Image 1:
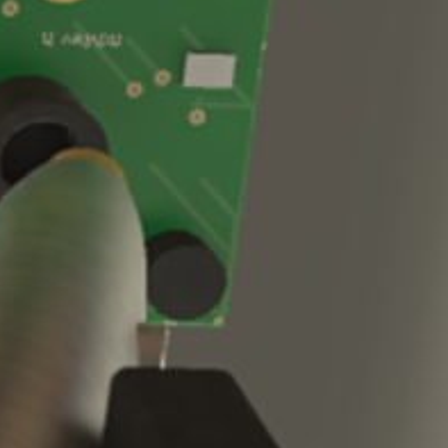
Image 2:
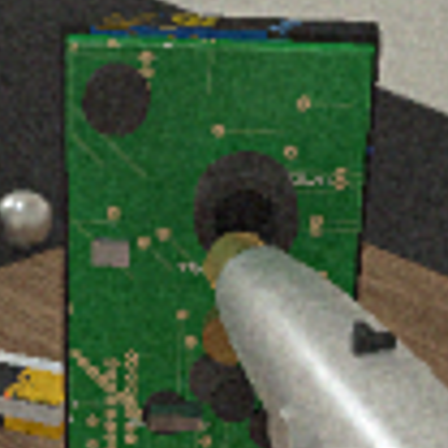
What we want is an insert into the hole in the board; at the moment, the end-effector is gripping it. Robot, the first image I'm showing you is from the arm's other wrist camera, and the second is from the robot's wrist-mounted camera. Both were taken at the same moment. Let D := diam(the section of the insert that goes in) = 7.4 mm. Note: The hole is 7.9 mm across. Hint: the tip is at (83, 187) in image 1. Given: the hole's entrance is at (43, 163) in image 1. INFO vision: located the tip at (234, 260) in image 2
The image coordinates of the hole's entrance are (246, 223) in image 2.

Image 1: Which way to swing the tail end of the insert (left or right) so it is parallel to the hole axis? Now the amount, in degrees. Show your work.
Tip at (83, 187)
30 mm back along its center line: (40, 317)
If it were straight, that would be at (195, 337)
The difference has a component of 148.0 px left
At about 14.13 px/mm, that's 148.0 / 14.13 = 10.5 mm
Its tail end leans asin(10.5 / 30) = 20° that way, so its tip points right
So: 20° right
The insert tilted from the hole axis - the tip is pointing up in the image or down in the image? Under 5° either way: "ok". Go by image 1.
ok
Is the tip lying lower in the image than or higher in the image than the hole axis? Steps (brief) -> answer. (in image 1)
Tip at (83, 187), hole at (43, 163)
Gap along the axis ≈ 8.6 mm
Pushed straight in, it lands at (59, 155)
Its miss has a component of 8.1 px up in the image
Scale that way ≈ 10.26 px/mm
Offset = 8.1 / 10.26 = 0.8 mm
So: higher
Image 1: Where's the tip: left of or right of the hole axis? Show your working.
Tip at (83, 187), hole at (43, 163)
Gap along the axis ≈ 8.6 mm
Pushed straight in, it lands at (59, 155)
Its miss has a component of 15.4 px right
Scale that way ≈ 10.89 px/mm
Offset = 15.4 / 10.89 = 1.4 mm
So: right
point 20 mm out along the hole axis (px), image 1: (102, 246)
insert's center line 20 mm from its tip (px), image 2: (306, 346)
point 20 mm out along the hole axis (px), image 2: (249, 301)
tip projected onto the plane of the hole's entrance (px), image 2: (234, 229)
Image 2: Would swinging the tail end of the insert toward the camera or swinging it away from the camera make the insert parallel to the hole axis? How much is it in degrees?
2° toward
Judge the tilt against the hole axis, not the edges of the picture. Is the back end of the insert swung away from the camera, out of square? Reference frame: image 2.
Yes
